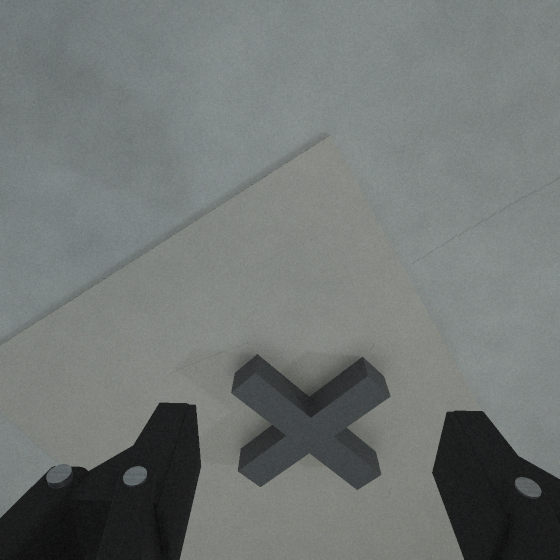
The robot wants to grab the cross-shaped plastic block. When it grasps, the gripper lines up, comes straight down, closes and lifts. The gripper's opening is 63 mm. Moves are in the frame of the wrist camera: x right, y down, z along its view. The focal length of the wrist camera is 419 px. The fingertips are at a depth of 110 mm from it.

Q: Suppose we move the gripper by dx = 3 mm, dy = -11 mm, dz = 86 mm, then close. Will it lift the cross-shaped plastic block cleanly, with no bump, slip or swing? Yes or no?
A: No

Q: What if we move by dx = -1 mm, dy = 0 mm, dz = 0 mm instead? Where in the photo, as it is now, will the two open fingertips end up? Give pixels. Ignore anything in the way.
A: [194, 435] and [433, 442]

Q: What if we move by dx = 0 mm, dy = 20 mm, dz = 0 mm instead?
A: [199, 513] and [438, 520]
